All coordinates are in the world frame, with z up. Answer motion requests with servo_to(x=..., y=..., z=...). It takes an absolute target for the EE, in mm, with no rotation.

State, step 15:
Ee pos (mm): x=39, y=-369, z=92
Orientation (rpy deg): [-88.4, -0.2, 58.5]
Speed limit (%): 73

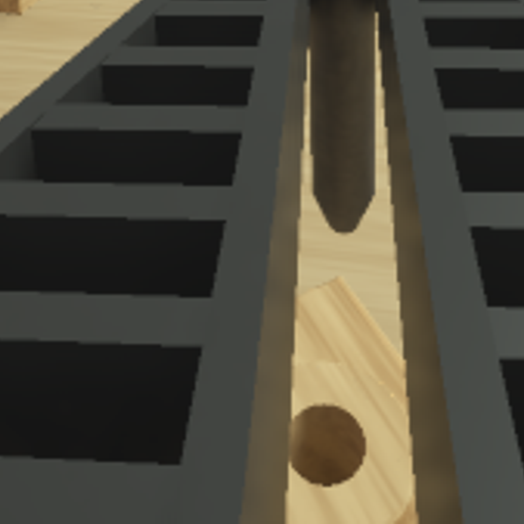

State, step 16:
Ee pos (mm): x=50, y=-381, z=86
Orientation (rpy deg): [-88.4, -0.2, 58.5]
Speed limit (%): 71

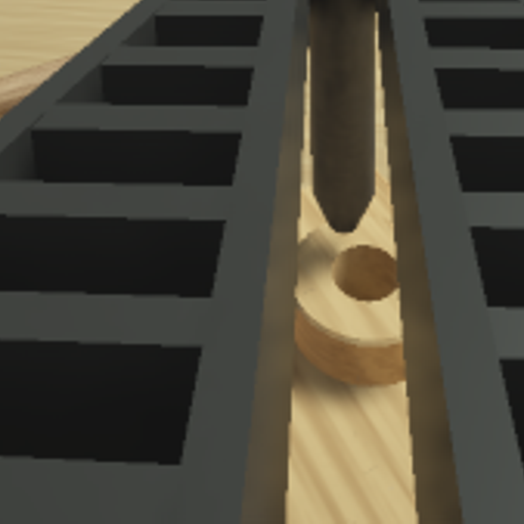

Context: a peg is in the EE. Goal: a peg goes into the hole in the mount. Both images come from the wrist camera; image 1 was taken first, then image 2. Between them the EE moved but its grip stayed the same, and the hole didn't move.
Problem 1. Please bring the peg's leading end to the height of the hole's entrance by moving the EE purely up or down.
servo_to(x=50, y=-381, z=83)
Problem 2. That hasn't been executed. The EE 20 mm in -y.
servo_to(x=50, y=-401, z=86)
